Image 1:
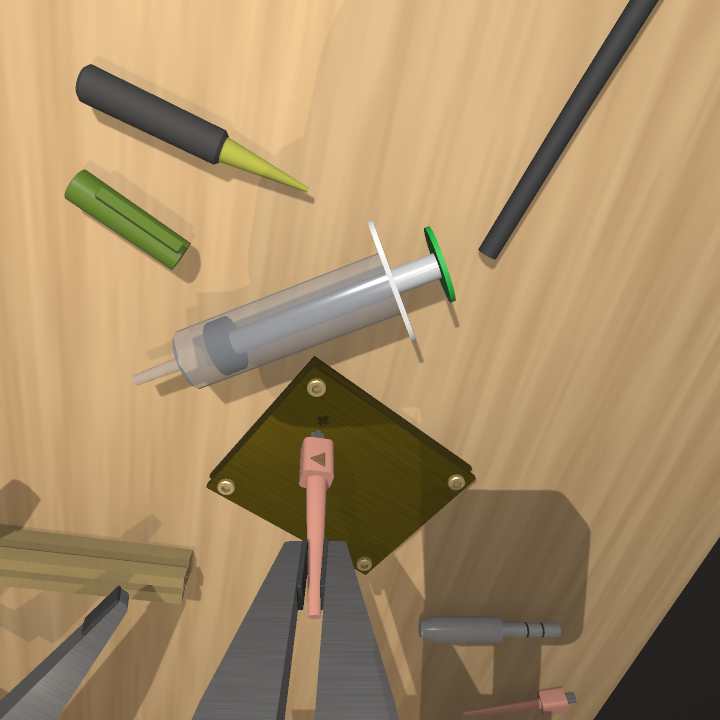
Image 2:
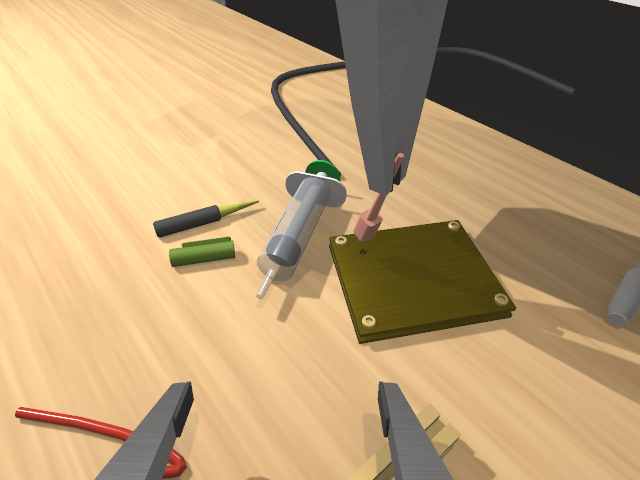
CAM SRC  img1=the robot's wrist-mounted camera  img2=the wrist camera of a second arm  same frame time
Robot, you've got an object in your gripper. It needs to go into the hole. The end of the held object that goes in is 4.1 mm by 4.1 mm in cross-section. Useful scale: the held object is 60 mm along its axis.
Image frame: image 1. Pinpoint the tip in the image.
(317, 433)

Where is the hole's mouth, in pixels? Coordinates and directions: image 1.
(323, 420)

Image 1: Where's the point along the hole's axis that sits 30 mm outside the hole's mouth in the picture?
(322, 476)

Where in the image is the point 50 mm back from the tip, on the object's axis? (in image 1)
(315, 578)

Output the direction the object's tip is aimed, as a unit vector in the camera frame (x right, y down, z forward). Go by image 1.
[-0.05, -0.66, 0.75]

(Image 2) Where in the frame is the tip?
(360, 239)

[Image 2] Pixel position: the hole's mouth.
(363, 252)

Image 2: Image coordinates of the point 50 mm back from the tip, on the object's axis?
(392, 172)

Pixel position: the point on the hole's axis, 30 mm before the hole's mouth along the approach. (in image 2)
(369, 210)

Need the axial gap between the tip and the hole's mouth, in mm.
10.1 mm

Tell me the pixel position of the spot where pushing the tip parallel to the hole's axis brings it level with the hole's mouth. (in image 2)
(359, 252)

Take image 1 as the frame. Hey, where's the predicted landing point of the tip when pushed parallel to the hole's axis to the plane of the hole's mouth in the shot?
(317, 417)

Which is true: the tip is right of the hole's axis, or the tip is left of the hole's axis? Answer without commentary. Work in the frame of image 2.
left

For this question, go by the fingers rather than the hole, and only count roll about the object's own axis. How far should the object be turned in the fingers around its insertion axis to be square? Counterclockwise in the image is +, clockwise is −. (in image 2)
14.9°

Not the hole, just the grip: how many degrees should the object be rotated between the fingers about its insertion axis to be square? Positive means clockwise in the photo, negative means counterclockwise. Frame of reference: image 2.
-14.9°

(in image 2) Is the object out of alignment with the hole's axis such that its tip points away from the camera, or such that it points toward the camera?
away

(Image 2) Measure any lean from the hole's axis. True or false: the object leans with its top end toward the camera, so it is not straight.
True

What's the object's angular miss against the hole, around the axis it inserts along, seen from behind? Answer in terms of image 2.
26.0 degrees counterclockwise

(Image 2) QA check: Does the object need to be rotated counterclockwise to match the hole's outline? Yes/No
No

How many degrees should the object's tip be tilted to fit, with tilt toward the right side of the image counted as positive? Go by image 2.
12.1°

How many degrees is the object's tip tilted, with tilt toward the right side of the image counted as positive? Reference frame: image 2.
-12.1°

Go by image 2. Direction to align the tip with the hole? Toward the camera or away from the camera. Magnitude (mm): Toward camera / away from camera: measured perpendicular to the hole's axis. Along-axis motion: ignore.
away, 0.8 mm

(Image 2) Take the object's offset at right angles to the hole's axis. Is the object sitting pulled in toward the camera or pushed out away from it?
Pulled in toward the camera, 0.8 mm.
